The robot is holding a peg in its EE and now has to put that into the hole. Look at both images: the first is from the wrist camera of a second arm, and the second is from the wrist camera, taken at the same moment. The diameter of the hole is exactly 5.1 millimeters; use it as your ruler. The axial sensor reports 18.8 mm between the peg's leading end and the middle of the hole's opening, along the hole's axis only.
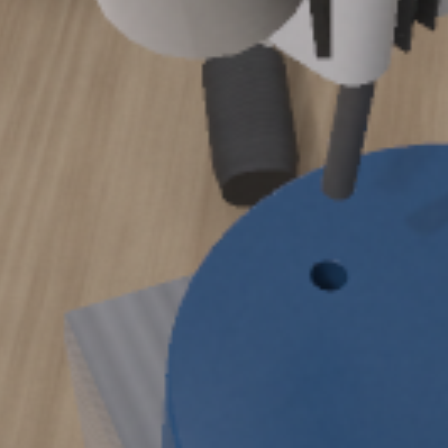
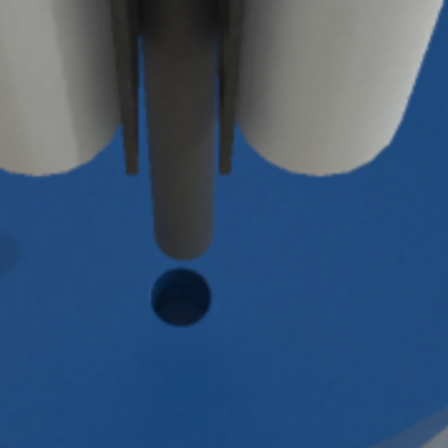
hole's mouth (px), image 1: [329, 275]
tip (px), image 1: [337, 187]
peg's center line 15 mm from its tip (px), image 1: [352, 112]
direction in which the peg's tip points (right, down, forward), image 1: [-0.14, 0.70, 0.70]
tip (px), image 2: [183, 232]
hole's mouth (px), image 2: [180, 296]
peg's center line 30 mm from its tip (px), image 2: [179, 54]
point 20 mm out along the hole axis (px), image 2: [179, 221]
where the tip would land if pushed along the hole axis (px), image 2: [184, 301]
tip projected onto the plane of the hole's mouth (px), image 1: [325, 274]

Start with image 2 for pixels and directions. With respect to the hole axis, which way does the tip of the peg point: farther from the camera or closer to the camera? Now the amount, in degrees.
closer, 2°

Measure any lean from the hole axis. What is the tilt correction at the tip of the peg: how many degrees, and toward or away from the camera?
2° away from the camera

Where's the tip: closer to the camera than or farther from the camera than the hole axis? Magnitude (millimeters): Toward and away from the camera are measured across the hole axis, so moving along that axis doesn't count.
closer, 0.5 mm

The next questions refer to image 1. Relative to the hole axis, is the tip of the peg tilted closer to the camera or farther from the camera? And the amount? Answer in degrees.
farther, 1°
